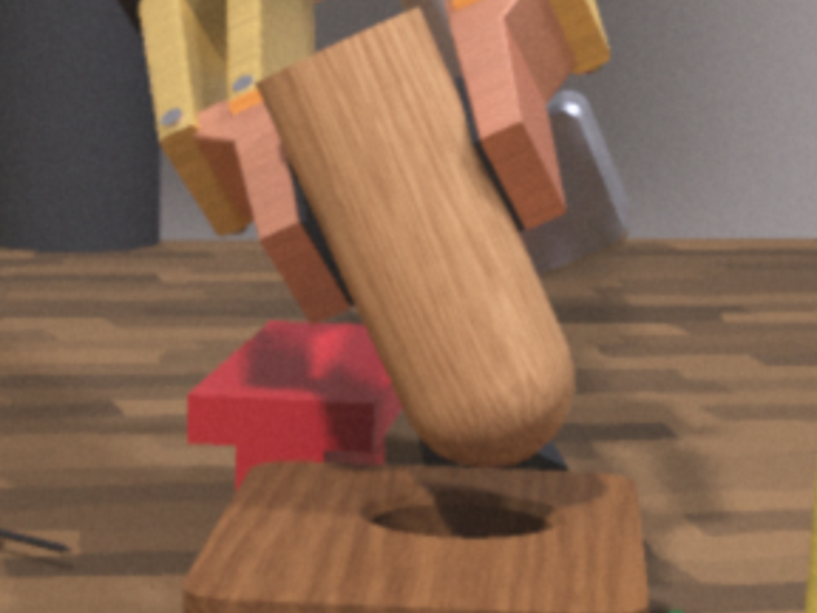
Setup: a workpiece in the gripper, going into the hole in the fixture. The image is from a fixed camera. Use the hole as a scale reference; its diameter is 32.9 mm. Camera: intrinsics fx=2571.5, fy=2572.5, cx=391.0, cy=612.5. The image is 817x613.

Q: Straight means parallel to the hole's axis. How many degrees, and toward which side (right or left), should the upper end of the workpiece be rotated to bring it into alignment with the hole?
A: 26° to the right

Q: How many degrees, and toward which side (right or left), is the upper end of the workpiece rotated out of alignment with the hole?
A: 26° to the left

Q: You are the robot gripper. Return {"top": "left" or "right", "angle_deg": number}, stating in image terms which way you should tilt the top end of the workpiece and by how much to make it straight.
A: {"top": "right", "angle_deg": 26}

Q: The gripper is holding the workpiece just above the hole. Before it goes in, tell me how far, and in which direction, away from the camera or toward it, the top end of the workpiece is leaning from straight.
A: 2 degrees, away from the camera

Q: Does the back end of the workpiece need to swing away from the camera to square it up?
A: No

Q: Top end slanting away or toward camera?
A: away

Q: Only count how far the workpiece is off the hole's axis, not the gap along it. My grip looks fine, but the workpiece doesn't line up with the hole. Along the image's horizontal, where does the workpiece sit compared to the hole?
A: To the right of it.

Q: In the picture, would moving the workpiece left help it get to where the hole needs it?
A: Yes

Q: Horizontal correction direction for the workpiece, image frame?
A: left
